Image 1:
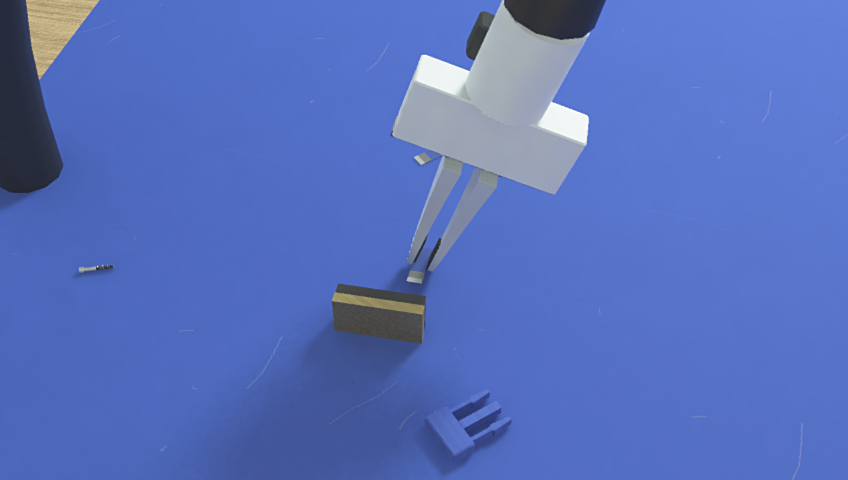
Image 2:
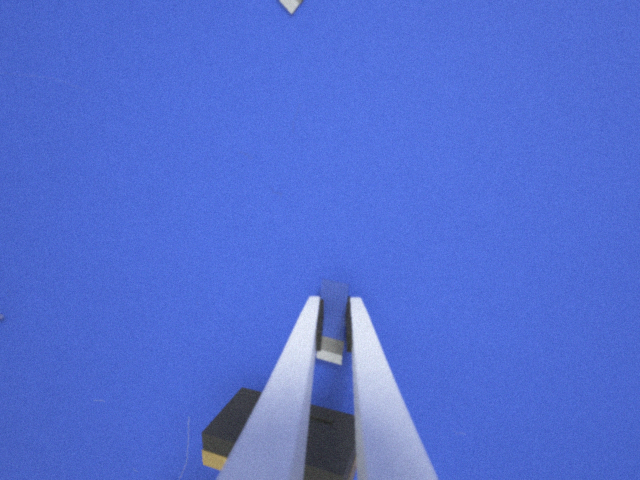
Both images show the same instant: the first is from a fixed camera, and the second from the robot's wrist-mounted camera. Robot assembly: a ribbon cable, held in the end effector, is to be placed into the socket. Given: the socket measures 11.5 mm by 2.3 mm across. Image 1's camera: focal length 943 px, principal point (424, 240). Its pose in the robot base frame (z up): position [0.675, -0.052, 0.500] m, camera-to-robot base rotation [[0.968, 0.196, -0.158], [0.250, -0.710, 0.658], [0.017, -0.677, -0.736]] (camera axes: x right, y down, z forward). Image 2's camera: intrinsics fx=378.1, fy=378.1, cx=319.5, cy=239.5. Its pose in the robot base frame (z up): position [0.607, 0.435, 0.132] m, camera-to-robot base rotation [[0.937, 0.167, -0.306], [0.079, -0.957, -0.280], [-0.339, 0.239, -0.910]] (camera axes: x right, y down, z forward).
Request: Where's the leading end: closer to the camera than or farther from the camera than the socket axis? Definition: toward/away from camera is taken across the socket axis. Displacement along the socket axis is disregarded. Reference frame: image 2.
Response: Closer
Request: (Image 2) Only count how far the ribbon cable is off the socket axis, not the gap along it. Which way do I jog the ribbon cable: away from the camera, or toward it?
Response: away
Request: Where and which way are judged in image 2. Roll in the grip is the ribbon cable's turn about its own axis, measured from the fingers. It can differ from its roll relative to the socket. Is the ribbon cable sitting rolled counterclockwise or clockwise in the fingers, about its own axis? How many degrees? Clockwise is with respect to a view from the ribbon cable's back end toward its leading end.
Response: Clockwise, 19 deg
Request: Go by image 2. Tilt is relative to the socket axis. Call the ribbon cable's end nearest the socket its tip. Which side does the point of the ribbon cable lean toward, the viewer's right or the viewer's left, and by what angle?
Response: The viewer's left, 3°
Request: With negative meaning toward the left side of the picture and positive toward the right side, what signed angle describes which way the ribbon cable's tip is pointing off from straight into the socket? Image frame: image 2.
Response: -3°
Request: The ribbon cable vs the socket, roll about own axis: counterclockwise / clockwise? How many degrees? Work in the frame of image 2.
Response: Clockwise, 2 deg
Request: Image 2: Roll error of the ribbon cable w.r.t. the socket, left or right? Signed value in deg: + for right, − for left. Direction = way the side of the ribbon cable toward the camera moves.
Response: -2
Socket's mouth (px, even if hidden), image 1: (400, 314)
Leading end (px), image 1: (414, 282)
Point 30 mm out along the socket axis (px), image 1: (408, 280)
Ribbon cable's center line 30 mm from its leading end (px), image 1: (424, 251)
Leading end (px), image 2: (329, 360)
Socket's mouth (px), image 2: (319, 419)
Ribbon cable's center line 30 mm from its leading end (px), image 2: (334, 288)
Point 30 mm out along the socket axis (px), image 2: (319, 354)
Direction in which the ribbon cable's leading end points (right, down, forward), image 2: [-0.06, 0.96, 0.26]
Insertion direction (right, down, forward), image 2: [0.00, 0.97, 0.26]
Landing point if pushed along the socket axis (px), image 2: (328, 422)
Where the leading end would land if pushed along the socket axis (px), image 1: (406, 315)
